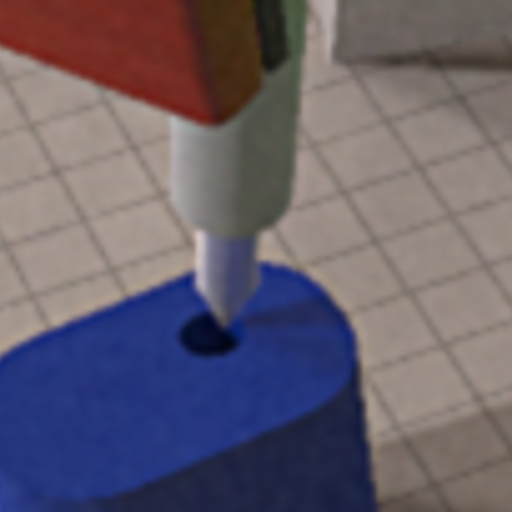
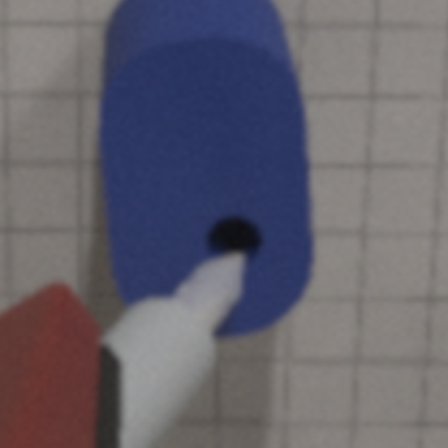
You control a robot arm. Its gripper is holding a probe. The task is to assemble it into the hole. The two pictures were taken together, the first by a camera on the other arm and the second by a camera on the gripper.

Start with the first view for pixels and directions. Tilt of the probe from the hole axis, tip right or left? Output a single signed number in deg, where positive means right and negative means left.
-6
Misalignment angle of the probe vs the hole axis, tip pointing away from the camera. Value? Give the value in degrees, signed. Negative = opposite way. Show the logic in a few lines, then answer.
If it were straight, the probe would be seen about 47° from end-on
It's seen about 28° from end-on
Its back end leans 47 - 28 = 19° toward the camera, so its tip points away from the camera
So: 19
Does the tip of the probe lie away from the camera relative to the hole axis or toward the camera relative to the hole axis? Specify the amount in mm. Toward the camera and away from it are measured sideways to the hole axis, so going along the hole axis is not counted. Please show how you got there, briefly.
The first view: tip at (225, 321), hole at (212, 334)
The second view: tip at (239, 256), hole at (234, 242)
Let g be the gap along the axis, d the offset away from the first view's camera, and s the offset to the right in the first view
s ≈ 1.3 mm
In the first view it looks 0.9 mm out along the axis: 0.73 g + 0.68 d = 0.9
In the second view it looks 0.4 mm across the axis (right is positive): 0.92 d - 0.38 s = 0.4
Solving: g = 0.3 mm, d = 1.0 mm
So: Away, 1.0 mm
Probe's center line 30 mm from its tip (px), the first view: (234, 138)
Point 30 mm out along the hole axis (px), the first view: (165, 58)
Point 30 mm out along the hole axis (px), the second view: (249, 369)
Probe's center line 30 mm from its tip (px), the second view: (139, 378)
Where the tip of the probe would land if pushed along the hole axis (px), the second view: (239, 255)
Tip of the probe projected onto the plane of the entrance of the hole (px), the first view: (226, 324)
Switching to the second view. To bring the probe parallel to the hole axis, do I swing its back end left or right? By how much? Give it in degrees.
Right, 20 degrees
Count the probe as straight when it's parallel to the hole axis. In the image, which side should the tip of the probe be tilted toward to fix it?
Left
